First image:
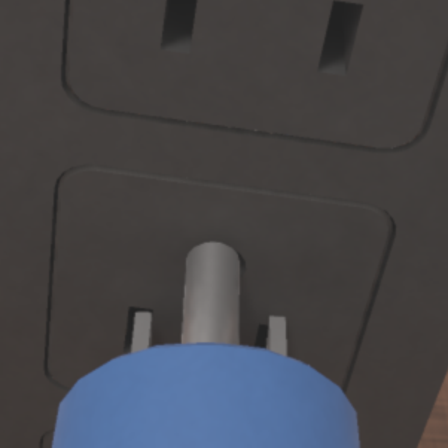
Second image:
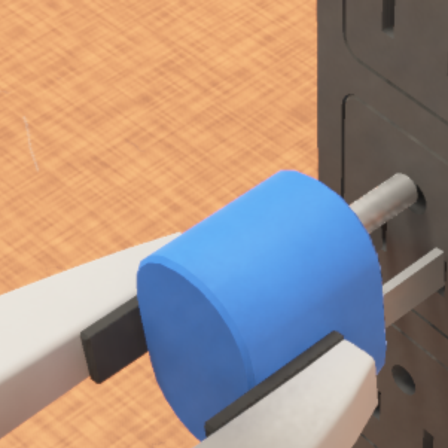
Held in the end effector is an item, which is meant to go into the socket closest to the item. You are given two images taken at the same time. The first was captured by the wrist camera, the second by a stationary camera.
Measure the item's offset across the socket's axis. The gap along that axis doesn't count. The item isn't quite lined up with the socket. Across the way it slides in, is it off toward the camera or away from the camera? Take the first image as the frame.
toward
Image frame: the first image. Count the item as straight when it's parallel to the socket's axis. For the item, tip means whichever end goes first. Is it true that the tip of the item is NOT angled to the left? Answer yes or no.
no
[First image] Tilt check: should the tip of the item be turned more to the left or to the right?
right
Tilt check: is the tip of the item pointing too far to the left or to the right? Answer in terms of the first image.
left
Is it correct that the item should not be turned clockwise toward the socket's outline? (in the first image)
No
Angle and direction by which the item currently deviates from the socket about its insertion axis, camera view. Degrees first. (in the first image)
5° counterclockwise
